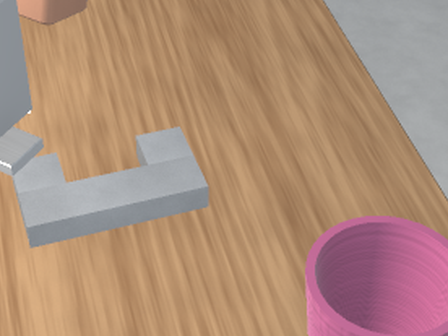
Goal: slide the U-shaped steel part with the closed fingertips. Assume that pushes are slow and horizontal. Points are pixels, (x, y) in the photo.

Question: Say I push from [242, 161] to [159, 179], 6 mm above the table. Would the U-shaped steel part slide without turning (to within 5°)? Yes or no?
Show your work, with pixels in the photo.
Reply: In the photo, it goes mostly left.
The center of mass is at [110, 189].
The push's line passes through the center of mass.
Pushing left, through the center of mass, slides it with almost no turn.
Answer: Yes
